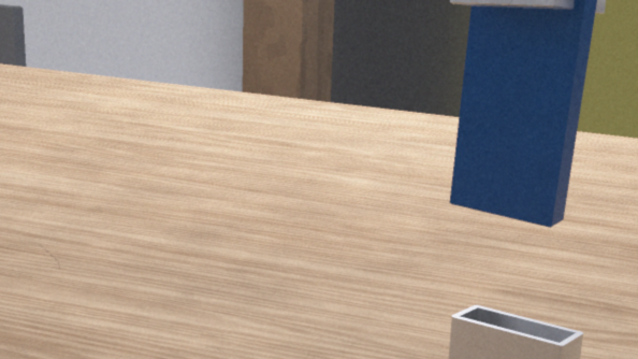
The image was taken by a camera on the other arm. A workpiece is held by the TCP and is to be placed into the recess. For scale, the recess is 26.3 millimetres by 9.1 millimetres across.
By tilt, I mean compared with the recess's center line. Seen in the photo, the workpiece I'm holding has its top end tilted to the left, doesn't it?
No

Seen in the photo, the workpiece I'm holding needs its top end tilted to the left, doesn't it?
Yes

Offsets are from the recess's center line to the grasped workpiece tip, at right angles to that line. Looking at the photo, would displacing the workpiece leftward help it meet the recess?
No

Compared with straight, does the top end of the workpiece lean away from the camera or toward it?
toward

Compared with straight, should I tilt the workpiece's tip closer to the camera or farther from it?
Closer to the camera.

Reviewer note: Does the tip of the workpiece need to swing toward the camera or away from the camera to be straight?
The tip needs to swing 3.0° toward the camera.

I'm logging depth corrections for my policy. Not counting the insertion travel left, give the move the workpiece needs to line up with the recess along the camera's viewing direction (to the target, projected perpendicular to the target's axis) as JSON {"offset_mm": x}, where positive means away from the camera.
{"offset_mm": 1.6}
